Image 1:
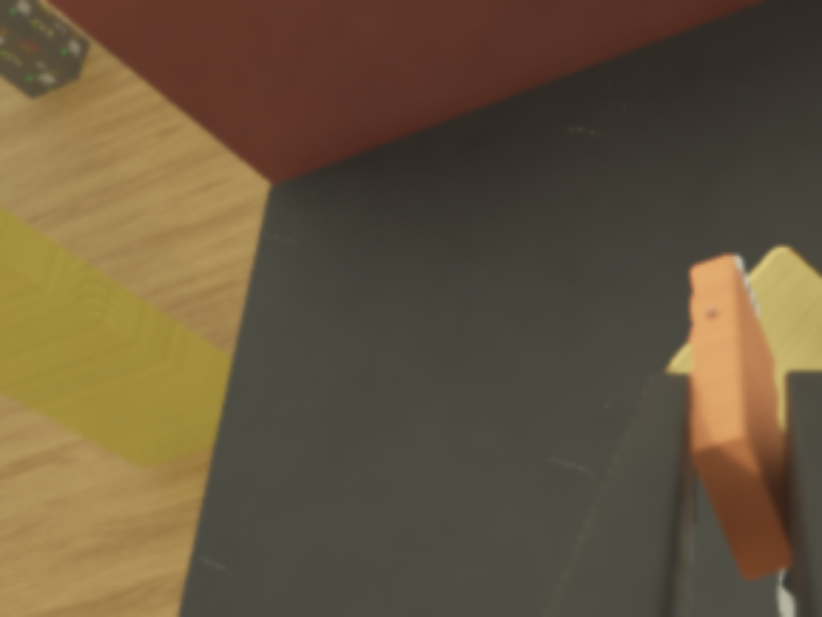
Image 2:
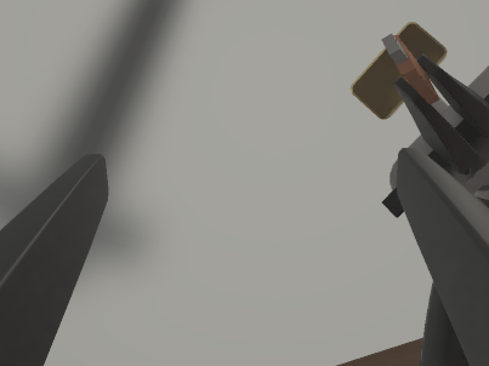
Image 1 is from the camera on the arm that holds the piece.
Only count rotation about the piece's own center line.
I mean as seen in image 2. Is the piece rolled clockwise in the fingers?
yes

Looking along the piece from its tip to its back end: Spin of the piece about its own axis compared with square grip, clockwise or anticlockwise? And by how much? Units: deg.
clockwise, 19°

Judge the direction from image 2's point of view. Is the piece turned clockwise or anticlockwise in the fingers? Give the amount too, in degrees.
clockwise, 19°
